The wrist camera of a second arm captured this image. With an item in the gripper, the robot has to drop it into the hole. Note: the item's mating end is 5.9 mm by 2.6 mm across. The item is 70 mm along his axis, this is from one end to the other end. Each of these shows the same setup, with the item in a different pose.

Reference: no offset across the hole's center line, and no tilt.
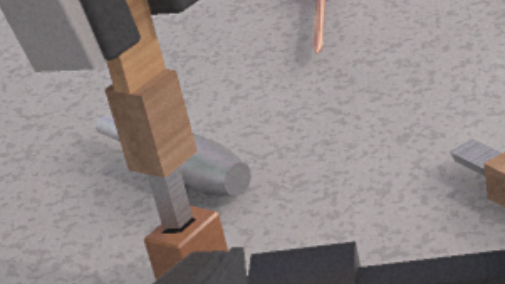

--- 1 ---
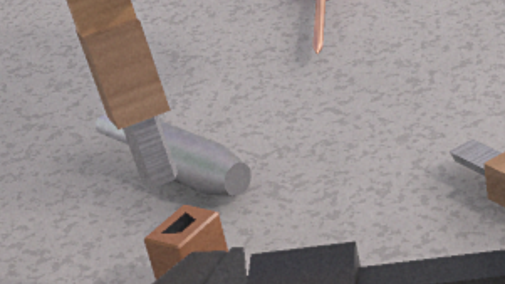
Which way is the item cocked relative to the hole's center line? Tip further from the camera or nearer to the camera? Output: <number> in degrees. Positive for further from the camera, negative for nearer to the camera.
-8
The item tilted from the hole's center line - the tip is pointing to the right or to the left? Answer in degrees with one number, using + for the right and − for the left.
4
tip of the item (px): (162, 181)

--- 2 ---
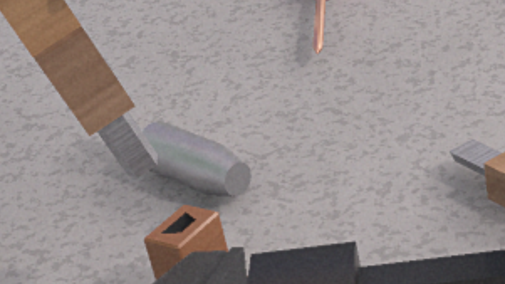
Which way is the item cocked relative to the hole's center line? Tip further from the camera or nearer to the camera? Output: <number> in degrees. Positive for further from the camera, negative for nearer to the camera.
0
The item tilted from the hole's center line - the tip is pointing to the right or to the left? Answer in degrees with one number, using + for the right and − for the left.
17
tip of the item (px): (145, 168)

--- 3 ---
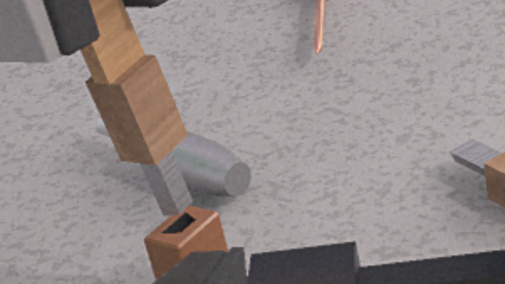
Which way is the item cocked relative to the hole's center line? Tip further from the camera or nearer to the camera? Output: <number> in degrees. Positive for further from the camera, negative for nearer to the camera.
0
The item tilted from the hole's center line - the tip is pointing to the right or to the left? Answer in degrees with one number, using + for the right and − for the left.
7
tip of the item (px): (180, 207)

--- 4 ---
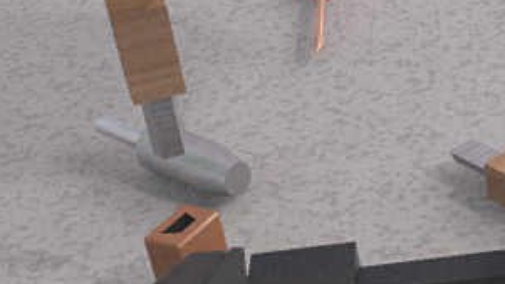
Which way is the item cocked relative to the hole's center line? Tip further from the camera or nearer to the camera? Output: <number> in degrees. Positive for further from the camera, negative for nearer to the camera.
-1
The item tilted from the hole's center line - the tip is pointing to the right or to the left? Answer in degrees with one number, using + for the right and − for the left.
-1
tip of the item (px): (172, 153)

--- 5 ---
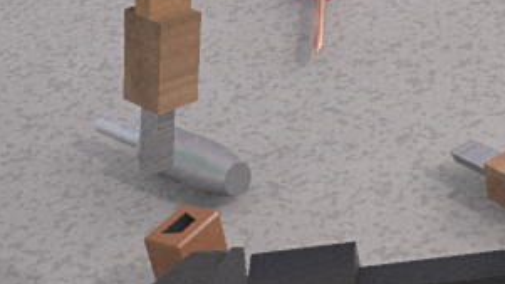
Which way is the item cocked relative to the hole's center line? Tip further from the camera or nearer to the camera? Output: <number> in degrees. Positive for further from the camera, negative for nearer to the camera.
0
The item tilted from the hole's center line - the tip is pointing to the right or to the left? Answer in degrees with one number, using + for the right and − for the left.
-15
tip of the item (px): (158, 167)

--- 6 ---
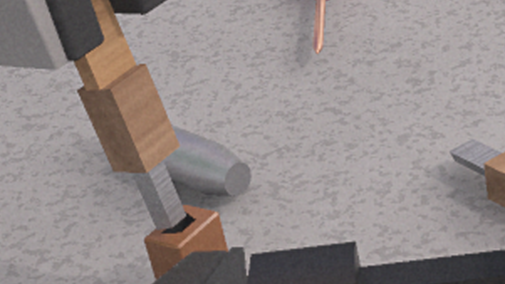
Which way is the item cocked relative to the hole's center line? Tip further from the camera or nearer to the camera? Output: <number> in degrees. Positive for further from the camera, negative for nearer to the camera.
-7
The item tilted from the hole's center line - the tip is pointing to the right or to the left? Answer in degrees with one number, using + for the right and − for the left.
7
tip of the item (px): (173, 221)

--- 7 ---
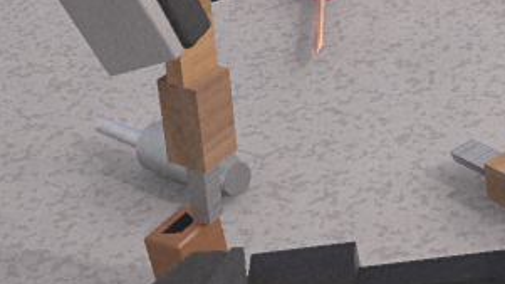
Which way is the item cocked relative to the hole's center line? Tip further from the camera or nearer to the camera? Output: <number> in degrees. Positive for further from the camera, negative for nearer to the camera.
2
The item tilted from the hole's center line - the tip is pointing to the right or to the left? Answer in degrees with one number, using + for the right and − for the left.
-7
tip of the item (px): (210, 216)
